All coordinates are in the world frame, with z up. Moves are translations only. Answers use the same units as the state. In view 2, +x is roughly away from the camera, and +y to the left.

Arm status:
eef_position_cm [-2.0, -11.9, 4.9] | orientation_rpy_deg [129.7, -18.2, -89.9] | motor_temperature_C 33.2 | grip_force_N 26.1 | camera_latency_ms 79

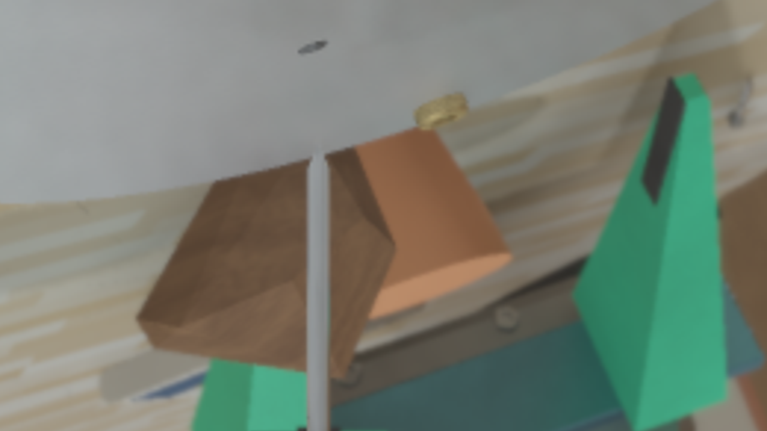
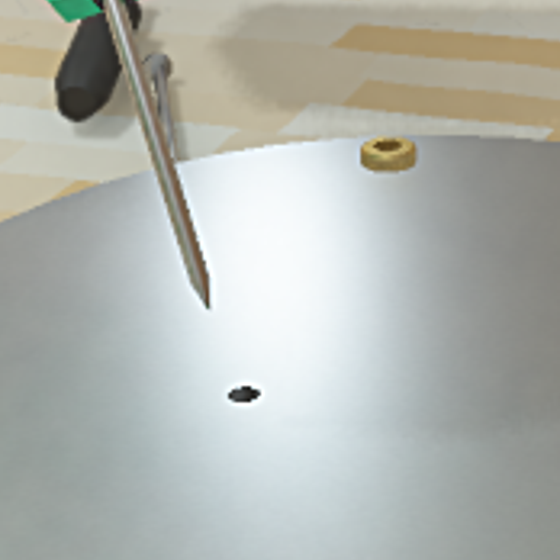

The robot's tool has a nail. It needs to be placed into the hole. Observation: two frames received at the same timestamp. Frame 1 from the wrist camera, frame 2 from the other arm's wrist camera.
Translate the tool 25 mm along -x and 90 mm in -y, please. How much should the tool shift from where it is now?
[-2.5, -9.0, 0.0]
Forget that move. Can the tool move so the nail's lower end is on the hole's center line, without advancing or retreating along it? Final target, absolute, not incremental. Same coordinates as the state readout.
[-2.0, -12.1, 4.9]
